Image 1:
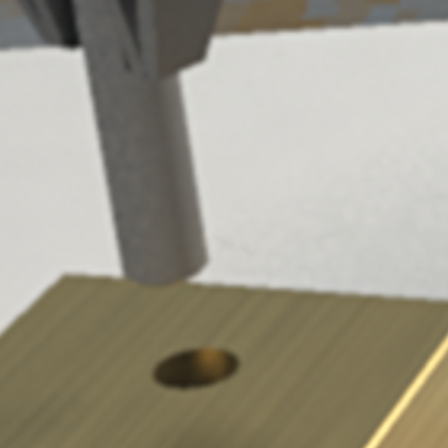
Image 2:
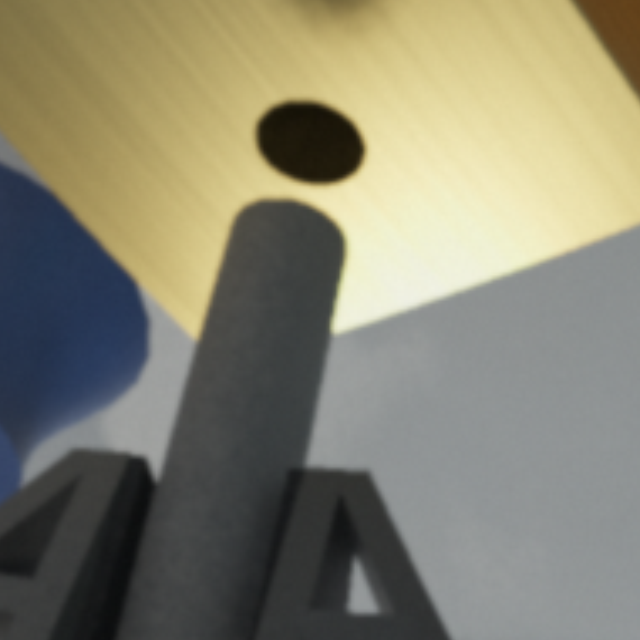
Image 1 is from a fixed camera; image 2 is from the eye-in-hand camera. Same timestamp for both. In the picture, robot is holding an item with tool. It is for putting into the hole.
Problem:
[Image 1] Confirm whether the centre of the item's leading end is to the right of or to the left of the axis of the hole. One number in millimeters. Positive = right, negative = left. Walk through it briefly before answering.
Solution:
Tip at (166,270), hole at (195,368)
Gap along the axis ≈ 13.0 mm
Pushed straight in, it lands at (184,369)
Its miss has a component of 12.0 px left
Scale that way ≈ 8.55 px/mm
Offset = 12.0 / 8.55 = 1.4 mm
So: -1.4
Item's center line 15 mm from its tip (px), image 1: (145,148)
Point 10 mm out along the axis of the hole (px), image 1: (182,292)
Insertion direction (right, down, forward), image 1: [0.08, 0.85, 0.52]
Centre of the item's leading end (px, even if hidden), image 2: (290,235)
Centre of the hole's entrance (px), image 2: (310,143)
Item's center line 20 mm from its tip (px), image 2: (244,423)
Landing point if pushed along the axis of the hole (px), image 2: (318,135)

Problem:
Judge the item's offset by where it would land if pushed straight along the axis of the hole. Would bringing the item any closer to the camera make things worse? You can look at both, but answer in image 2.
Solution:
Yes

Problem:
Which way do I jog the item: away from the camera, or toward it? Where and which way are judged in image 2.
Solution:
away
